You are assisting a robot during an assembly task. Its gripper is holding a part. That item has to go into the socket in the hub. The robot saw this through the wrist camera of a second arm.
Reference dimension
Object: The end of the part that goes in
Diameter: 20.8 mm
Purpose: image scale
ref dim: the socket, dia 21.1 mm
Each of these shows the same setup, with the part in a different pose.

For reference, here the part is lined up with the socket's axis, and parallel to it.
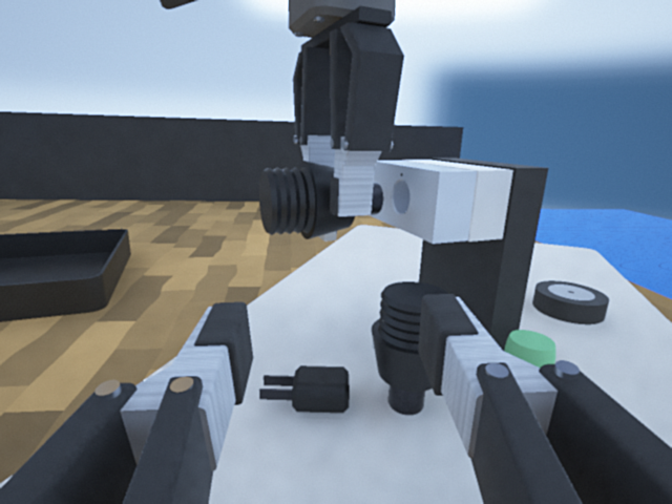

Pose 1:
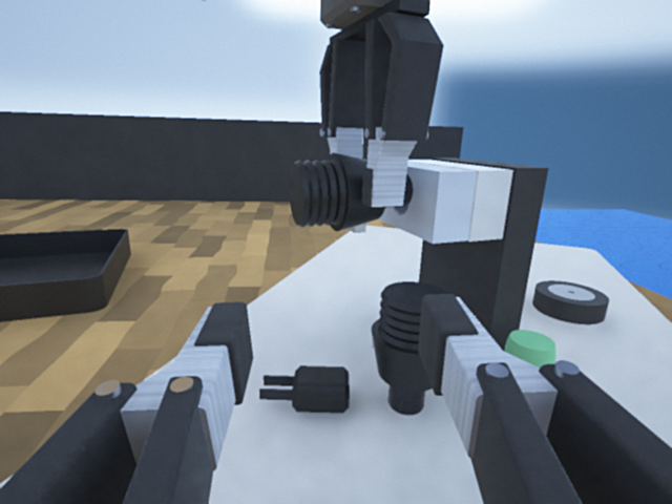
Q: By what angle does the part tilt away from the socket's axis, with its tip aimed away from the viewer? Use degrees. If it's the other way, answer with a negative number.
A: -2
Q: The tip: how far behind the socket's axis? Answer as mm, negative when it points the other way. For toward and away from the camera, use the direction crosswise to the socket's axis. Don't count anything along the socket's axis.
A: -7
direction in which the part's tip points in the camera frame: [0.94, -0.09, 0.32]

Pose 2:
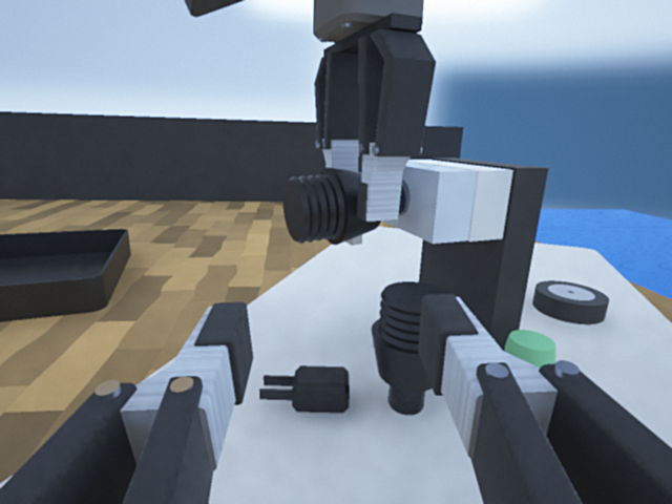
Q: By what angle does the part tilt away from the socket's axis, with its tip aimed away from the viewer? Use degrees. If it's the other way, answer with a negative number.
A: 3
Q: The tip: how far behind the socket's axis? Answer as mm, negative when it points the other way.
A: -2
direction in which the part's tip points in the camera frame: [0.90, -0.15, 0.40]
